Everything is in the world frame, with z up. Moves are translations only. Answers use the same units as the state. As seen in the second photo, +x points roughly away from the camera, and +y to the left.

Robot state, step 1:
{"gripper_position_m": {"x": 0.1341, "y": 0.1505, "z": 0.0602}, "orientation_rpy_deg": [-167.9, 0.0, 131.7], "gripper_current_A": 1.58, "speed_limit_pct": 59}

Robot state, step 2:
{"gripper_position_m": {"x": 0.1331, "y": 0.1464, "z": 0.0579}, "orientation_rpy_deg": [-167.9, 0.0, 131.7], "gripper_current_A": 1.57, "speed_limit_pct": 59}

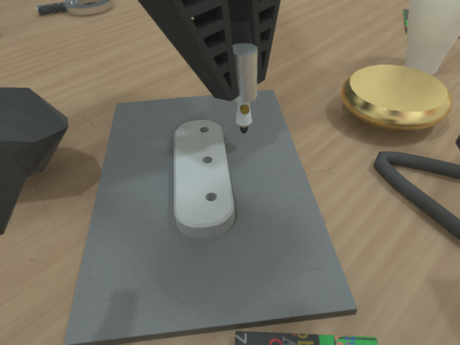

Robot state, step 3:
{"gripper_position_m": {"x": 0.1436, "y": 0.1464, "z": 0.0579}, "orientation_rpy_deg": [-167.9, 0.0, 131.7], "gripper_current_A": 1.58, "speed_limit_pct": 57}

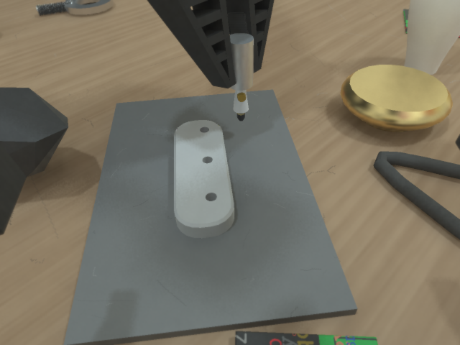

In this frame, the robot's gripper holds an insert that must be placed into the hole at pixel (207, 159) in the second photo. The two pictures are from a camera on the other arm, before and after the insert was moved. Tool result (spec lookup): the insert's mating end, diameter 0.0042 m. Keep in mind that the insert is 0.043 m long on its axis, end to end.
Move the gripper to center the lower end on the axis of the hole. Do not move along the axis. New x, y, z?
{"x": 0.1170, "y": 0.1655, "z": 0.0579}

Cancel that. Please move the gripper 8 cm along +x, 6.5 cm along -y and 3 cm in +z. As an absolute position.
{"x": 0.2236, "y": 0.0814, "z": 0.0879}
